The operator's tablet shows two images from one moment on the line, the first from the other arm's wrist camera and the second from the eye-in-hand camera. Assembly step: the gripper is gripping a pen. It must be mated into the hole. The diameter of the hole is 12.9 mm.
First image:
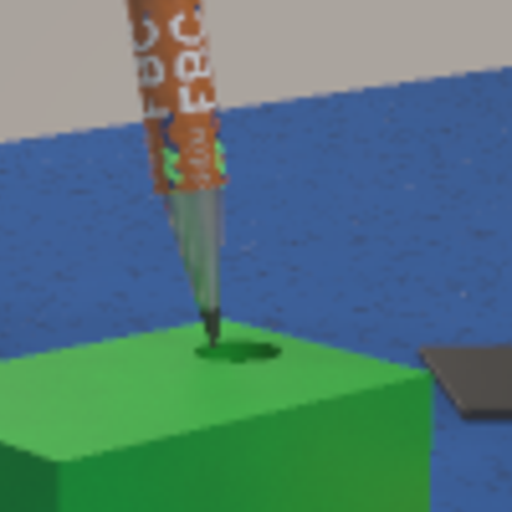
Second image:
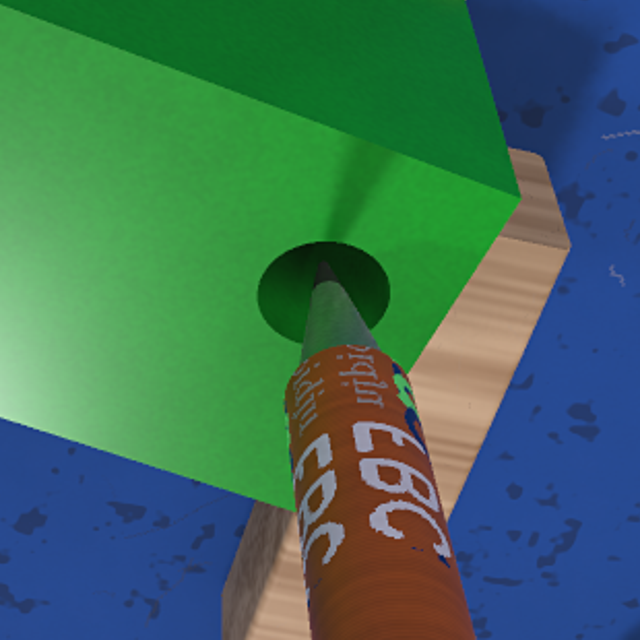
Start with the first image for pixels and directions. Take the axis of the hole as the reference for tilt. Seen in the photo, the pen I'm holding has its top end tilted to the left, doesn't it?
Yes

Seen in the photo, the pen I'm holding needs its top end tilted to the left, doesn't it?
No

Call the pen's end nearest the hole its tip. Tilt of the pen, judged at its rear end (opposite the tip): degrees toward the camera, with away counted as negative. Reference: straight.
-5°

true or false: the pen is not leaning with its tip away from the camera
true

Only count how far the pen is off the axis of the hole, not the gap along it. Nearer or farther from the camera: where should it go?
nearer
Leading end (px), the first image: (214, 347)
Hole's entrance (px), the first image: (238, 351)
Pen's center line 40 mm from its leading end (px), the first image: (174, 72)
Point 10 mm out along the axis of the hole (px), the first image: (238, 283)
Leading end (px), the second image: (323, 266)
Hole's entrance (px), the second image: (323, 294)
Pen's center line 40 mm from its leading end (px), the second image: (372, 529)
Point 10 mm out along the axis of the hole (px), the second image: (330, 364)
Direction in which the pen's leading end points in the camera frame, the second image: [-0.01, -0.34, 0.94]
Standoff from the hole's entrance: 0.2 mm
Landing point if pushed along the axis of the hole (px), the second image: (323, 264)
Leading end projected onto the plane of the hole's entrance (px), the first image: (214, 349)

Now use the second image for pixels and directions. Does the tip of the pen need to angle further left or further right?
Further right

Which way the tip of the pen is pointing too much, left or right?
It points too much to the left.
